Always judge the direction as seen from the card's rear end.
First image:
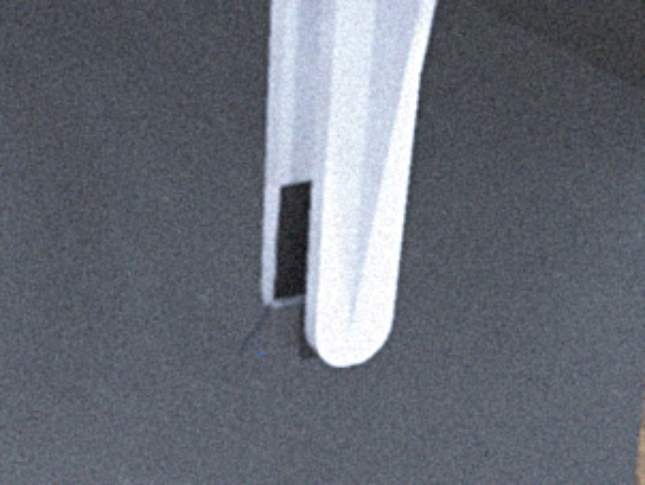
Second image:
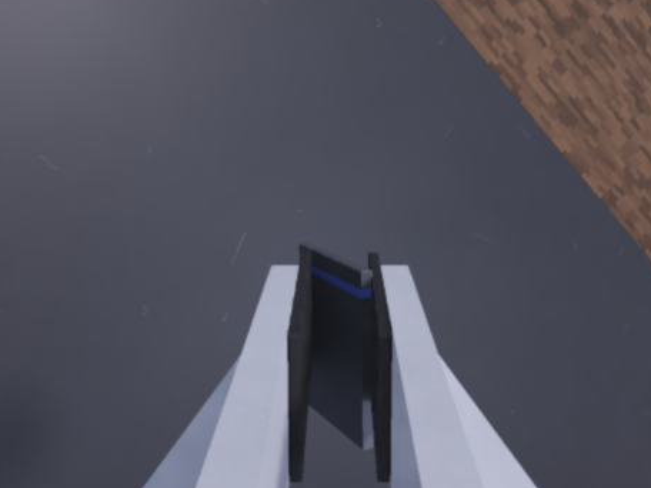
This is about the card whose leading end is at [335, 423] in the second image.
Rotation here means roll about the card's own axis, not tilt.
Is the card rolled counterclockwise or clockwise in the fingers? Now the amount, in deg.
Counterclockwise, 28 degrees
